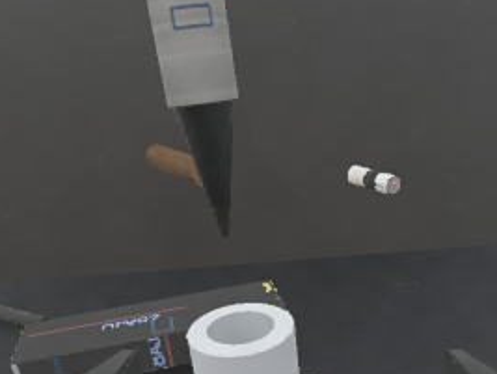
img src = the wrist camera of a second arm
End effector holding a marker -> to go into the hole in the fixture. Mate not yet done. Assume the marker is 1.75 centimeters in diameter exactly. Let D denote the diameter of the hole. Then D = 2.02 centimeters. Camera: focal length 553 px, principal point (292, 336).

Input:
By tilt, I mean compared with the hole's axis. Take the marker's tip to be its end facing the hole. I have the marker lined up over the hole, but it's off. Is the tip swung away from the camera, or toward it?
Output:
Toward the camera.
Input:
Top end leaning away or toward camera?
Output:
away
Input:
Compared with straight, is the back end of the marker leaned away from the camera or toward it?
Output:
Away from the camera
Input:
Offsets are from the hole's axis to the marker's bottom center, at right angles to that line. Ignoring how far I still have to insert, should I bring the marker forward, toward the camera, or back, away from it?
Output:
I should bring it forward.
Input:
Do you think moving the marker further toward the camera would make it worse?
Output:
No
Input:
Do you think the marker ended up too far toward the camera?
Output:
No
